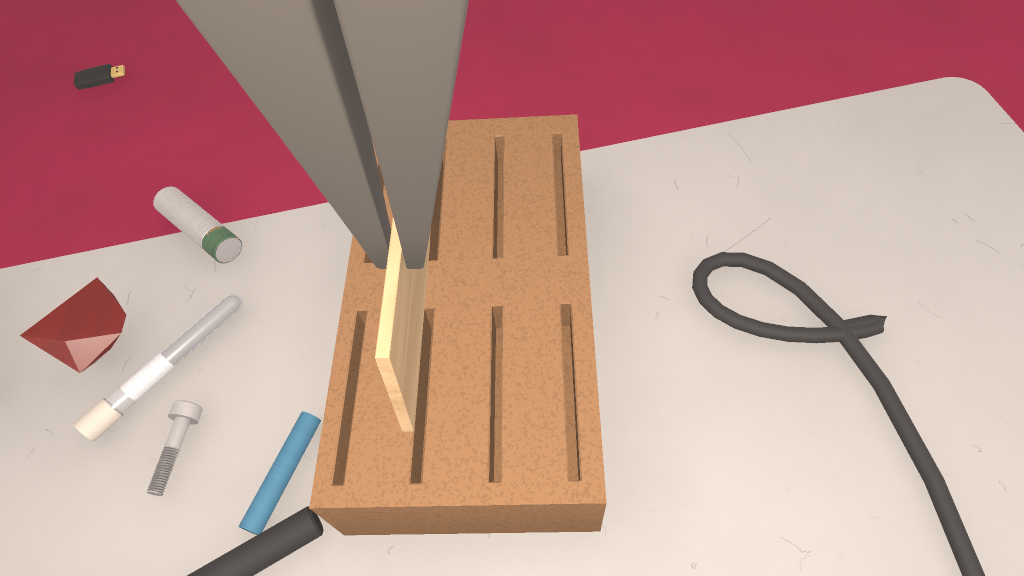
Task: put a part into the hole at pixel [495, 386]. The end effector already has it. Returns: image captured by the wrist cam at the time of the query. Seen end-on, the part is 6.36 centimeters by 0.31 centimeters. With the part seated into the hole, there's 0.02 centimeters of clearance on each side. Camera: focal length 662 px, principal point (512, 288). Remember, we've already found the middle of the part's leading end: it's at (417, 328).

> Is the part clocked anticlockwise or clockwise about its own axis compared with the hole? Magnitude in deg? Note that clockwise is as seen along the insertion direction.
0°
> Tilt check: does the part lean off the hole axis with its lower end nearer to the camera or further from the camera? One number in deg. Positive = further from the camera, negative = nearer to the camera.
0
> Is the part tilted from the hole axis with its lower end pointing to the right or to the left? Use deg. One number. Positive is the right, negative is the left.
-4
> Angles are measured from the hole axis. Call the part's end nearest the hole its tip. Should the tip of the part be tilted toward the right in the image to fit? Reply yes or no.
yes
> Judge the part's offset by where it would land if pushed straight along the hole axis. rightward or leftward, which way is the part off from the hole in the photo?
leftward
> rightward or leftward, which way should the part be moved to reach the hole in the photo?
rightward
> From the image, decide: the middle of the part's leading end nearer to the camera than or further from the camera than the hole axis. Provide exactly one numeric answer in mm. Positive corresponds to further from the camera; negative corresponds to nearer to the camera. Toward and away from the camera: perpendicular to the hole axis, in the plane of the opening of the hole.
7.3
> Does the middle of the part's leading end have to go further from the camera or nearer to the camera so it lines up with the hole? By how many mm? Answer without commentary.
Nearer, 7.3 mm
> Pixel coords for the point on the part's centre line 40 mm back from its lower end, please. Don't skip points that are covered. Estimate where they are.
(397, 244)
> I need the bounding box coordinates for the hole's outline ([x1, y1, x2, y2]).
[488, 305, 501, 481]
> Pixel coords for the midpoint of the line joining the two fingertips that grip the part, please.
(401, 262)
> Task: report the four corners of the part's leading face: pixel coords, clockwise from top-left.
(420, 241), (430, 241), (413, 431), (402, 431)
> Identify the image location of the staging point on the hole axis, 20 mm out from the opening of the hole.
(490, 360)
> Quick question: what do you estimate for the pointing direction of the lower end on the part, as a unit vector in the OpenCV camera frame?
[0.00, 0.55, 0.83]
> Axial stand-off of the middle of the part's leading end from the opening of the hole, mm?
39.6 mm
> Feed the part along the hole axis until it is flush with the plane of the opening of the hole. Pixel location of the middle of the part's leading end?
(438, 383)
